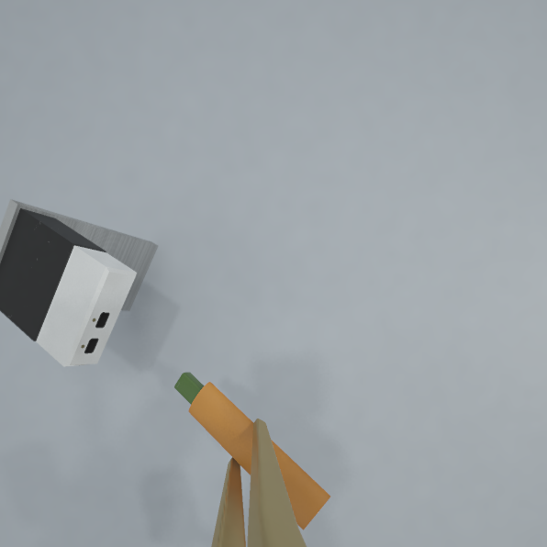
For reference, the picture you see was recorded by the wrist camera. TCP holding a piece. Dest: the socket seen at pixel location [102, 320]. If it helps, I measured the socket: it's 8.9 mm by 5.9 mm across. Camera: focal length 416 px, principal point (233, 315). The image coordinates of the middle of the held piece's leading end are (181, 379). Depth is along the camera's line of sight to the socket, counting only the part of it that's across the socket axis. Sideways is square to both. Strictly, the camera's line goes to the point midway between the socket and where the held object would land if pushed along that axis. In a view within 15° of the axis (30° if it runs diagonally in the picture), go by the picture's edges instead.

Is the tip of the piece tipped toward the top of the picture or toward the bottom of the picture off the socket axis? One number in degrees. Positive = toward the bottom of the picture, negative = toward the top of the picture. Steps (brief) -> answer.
Tip at (181, 379)
50 mm back along its center line: (267, 464)
If it were straight, that would be at (275, 451)
The difference has a component of 15.2 px toward the bottom of the picture
At about 2.7 px/mm, that's 15.2 / 2.7 = 5.6 mm
Its back end leans asin(5.6 / 50) = 6° that way, so its tip points toward the top of the picture
Answer: -6

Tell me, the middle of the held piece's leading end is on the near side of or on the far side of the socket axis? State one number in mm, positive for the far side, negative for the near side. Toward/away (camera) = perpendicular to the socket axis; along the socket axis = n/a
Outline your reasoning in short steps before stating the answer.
Tip at (181, 379), socket at (102, 320)
Gap along the axis ≈ 64.7 mm
Pushed straight in, it lands at (89, 308)
Its miss has a component of 17.7 px to the near side
Scale that way ≈ 1.31 px/mm
Offset = 17.7 / 1.31 = 13.5 mm
Answer: -13.5
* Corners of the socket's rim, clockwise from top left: (101, 312), (110, 313), (103, 327), (95, 327)
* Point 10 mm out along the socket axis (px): (114, 329)
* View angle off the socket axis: 51°
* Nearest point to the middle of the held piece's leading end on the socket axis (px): (191, 388)
